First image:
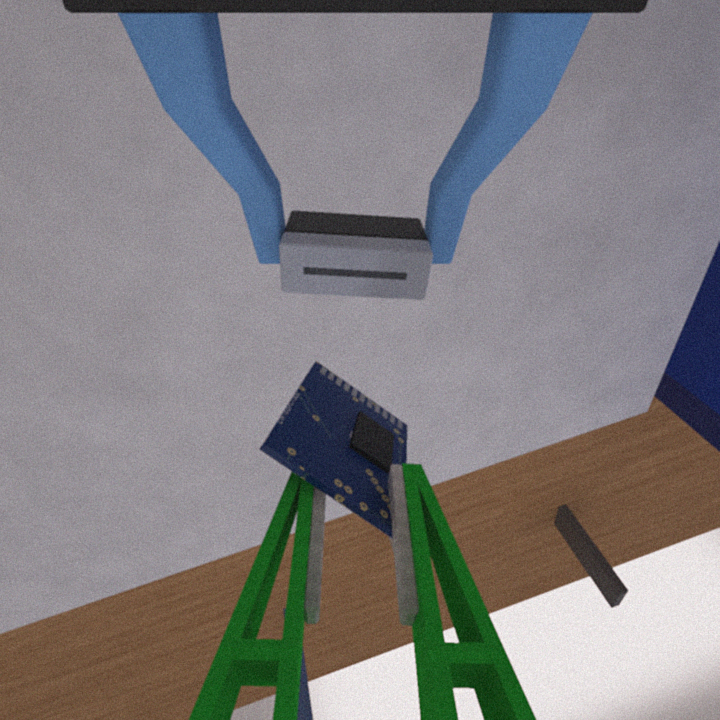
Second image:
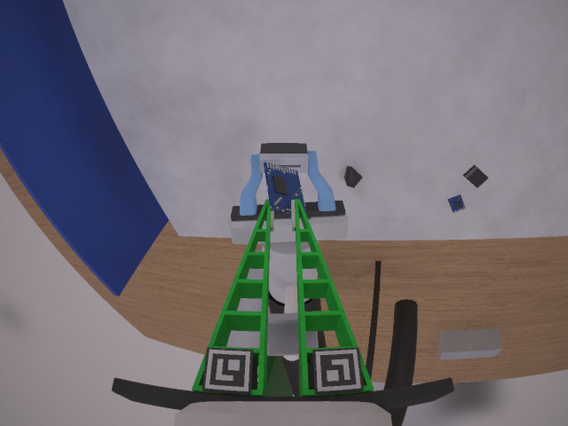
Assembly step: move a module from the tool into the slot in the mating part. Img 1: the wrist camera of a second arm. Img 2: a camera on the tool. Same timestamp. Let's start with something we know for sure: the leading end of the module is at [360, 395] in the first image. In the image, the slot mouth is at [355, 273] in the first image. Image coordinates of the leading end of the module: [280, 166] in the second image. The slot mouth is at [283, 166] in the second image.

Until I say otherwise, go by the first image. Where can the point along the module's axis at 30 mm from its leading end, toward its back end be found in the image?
[337, 478]
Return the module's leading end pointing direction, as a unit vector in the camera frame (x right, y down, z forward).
[0.13, -0.34, 0.93]
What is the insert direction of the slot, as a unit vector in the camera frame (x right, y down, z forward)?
[-0.01, -0.61, 0.79]
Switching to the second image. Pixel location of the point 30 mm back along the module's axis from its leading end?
[288, 207]
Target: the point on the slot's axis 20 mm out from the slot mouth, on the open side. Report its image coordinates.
[284, 182]
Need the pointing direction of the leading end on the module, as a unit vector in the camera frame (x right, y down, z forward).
[-0.15, -0.86, 0.48]
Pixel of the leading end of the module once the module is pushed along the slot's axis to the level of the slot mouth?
[281, 146]
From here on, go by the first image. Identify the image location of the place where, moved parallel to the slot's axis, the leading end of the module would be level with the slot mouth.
[358, 331]
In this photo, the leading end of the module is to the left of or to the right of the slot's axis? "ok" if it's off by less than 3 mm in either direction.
ok
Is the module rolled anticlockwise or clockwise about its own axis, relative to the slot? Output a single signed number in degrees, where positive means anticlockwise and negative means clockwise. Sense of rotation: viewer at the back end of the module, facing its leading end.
-30
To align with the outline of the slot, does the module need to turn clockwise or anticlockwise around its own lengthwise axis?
anticlockwise
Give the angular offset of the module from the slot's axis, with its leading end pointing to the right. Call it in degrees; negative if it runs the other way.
7
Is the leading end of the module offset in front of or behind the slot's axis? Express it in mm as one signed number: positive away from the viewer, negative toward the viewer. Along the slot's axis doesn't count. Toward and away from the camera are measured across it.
16.7
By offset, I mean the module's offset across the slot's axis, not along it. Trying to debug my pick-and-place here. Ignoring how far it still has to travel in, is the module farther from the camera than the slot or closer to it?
Farther
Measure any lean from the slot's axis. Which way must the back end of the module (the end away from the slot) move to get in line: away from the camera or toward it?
Away from the camera
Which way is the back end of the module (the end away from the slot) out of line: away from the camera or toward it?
Toward it
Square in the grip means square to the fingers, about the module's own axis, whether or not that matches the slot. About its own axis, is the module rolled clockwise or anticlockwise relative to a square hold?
clockwise
